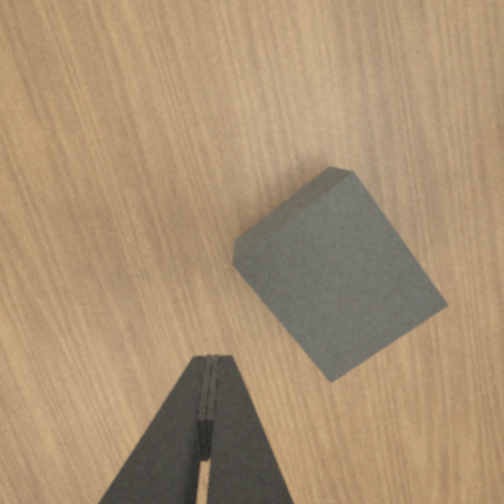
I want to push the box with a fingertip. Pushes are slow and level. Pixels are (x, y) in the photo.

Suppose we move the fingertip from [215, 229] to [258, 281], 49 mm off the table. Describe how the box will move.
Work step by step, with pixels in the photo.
In the photo, it goes mostly down.
The center of mass is at [330, 269]. Projected to the push's height, it's at [337, 279].
The push's line passes left of the center of mass.
Pushing down, left of the center of mass, turns it counterclockwise.
Answer: It slides, and turns counterclockwise by about 15° (seen from above).
